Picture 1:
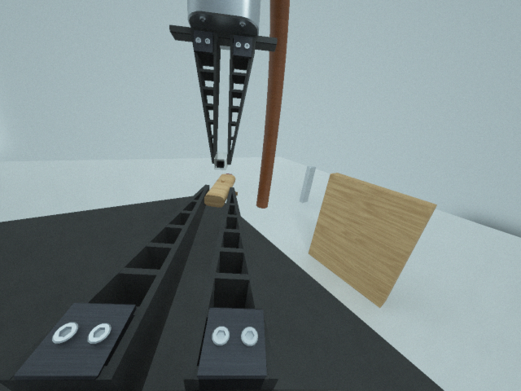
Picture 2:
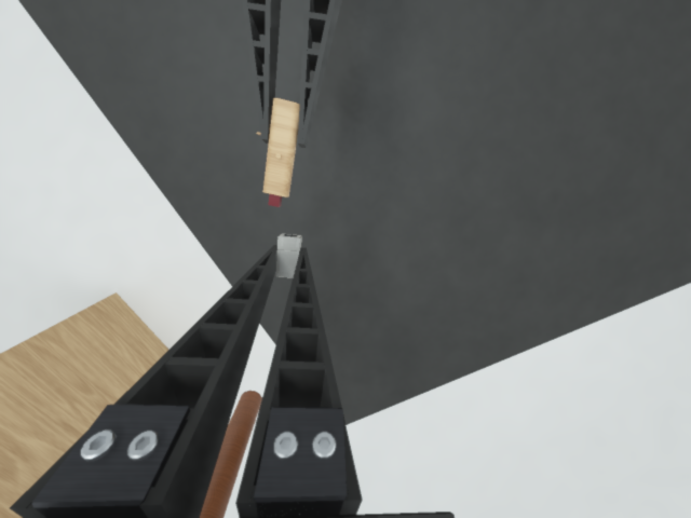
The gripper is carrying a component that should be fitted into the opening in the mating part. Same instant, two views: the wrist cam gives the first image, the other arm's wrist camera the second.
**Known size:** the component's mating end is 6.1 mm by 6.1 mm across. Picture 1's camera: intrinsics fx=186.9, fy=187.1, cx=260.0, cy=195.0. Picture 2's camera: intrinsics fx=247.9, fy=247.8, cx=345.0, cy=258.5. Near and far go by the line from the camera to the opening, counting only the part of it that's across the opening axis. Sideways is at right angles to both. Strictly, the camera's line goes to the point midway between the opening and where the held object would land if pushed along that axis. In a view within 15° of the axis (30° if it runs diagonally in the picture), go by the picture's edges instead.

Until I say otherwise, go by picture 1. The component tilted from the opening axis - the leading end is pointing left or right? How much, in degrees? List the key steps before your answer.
Leading end at (229, 176)
50 mm back along its center line: (215, 198)
If it were straight, that would be at (222, 203)
The difference has a component of 7.7 px left
At about 1.38 px/mm, that's 7.7 / 1.38 = 5.6 mm
Its tail end leans asin(5.6 / 50) = 6° that way, so its leading end points right
Final answer: Right, 6°
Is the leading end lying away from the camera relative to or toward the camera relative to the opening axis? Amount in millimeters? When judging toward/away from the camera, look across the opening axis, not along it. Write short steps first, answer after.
Picture 1: leading end at (229, 176), opening at (220, 164)
Picture 2: leading end at (274, 205), opening at (290, 235)
Let g be the gap along the axis, d the offset away from picture 1's camera, and s the offset to the right in picture 1
s ≈ 12.1 mm
In picture 1 it looks 7.2 mm out along the axis: 0.37 g + 0.93 d - 0.08 s = 7.2
In picture 2 it looks 16.9 mm out along the axis: 0.99 g + 0.12 d + 0.06 s = 16.9
Solving: g = 16.0 mm, d = 2.4 mm
Final answer: Away, 2.4 mm
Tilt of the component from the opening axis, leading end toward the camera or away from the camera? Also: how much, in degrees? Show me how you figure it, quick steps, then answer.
If it were straight, the component would be seen about 24° from end-on
It's seen about 22° from end-on
Its tail end leans 24 - 22 = 2° toward the camera, so its leading end points away from the camera
Final answer: Away, 2°
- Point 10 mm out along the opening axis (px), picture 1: (218, 167)
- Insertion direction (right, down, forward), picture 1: [-0.04, -0.48, 0.87]
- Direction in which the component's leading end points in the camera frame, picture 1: [0.04, -0.41, 0.91]
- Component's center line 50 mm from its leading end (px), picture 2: (286, 113)
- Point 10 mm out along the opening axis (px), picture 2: (291, 218)
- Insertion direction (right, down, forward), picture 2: [-0.10, 0.97, 0.21]
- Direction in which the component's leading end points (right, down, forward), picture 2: [-0.20, 0.94, 0.27]
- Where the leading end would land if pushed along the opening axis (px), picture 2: (273, 232)
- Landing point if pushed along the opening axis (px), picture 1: (230, 170)
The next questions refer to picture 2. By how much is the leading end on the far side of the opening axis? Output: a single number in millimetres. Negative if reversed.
7.5
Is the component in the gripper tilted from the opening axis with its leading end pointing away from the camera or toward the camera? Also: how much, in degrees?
Away, 5°
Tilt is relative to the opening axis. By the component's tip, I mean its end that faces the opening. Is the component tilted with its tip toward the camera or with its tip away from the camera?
It's tilted 5° with its tip away from the camera.
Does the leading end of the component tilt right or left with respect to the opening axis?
Left
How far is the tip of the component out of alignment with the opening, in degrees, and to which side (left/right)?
5 degrees, left
